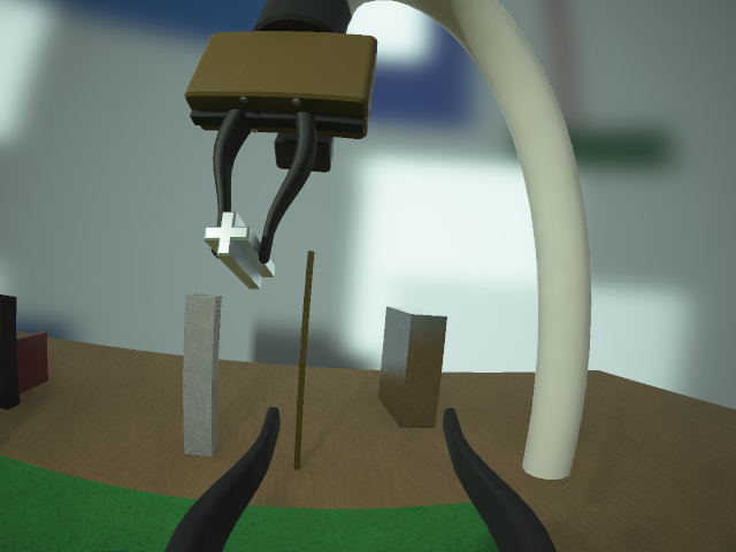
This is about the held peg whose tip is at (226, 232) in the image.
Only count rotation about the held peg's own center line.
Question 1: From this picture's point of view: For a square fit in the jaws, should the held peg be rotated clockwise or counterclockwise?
clockwise
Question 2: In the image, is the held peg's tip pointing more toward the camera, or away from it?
toward
